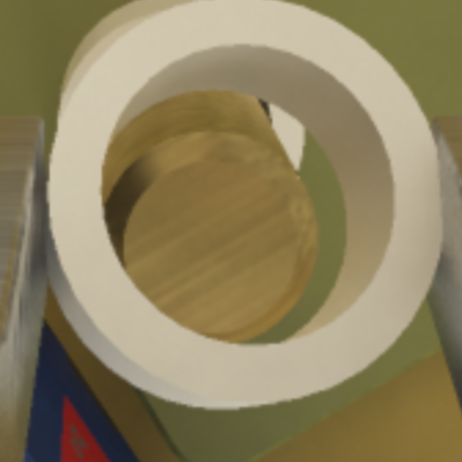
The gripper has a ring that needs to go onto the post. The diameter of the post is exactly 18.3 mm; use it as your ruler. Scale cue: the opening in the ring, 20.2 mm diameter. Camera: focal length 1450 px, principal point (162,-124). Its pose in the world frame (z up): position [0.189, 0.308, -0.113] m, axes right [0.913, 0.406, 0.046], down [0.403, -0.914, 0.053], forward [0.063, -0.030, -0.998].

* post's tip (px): (210,247)
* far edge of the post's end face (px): (233,329)
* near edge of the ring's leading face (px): (159,54)
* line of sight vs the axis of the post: 18 degrees
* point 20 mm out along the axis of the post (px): (233,337)
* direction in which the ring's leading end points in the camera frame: [-0.12, 0.37, 0.92]
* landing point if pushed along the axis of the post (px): (210,192)
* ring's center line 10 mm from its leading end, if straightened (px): (230,261)
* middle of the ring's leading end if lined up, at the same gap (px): (218,277)
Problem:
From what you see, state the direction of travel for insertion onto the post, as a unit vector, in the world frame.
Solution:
[0.00, 0.00, -1.00]
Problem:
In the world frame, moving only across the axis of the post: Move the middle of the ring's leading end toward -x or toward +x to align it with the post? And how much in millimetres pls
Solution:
+x, 1.9 mm
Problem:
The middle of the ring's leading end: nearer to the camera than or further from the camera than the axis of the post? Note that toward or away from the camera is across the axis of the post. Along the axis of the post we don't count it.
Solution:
nearer
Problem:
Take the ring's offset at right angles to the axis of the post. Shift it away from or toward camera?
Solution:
Away
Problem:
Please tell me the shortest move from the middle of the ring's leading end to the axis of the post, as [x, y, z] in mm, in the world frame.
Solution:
[1.9, -4.1, 0.0]
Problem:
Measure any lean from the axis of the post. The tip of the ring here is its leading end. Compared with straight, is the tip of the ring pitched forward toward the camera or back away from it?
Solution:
The tip is pitched back away from the camera.
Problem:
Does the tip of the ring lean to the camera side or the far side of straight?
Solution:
It leans to the far side, by 23°.
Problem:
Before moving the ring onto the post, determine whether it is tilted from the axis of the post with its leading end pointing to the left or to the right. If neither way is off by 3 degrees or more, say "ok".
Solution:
left
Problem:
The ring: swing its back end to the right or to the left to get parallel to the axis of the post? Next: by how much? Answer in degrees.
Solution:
left, 11 degrees
